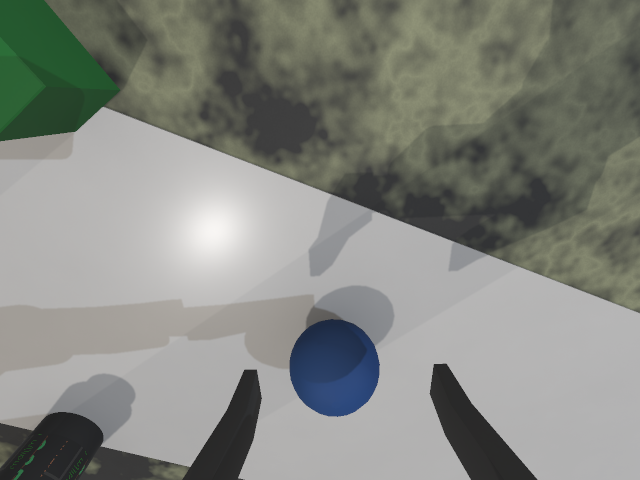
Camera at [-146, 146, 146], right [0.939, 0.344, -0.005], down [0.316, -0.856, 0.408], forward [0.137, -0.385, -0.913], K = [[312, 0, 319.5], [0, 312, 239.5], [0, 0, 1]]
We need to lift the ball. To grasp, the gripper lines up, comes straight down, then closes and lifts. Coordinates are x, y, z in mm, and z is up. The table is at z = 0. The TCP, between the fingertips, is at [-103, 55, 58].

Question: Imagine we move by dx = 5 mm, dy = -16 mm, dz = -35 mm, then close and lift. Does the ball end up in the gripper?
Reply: Yes

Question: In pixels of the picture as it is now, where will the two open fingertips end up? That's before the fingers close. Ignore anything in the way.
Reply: [272, 352] and [403, 348]

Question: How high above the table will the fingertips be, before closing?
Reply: 23 mm
